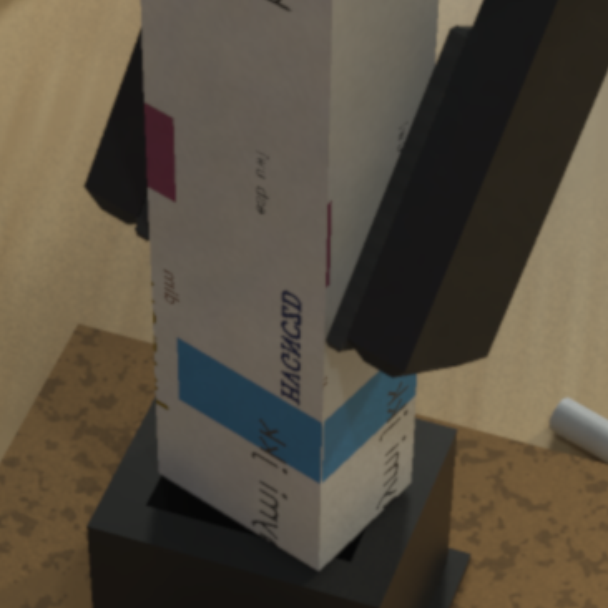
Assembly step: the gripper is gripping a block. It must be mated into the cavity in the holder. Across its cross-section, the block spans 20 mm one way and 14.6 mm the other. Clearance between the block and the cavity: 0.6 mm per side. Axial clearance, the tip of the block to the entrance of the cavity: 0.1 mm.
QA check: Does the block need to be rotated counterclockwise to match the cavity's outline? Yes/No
Yes
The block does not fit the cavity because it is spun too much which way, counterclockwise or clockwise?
clockwise
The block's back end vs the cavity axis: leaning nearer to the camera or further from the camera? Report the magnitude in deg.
0.0°
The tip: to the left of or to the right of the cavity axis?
Right
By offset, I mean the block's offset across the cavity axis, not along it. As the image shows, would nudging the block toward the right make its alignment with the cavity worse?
Yes
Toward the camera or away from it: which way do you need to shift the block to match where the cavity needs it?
Away
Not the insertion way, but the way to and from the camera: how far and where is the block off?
0.7 mm too close to the camera
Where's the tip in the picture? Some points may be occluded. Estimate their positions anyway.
(284, 481)
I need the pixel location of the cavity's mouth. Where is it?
(275, 476)
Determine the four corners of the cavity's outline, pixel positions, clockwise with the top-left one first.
(202, 394), (402, 448), (350, 562), (145, 505)
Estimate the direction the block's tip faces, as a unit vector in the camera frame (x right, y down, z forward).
[-0.03, 0.63, 0.77]
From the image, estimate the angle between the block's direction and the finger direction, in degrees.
33.5
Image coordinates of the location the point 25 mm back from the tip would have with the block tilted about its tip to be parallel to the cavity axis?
(286, 300)
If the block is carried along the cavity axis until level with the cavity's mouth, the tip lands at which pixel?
(284, 482)
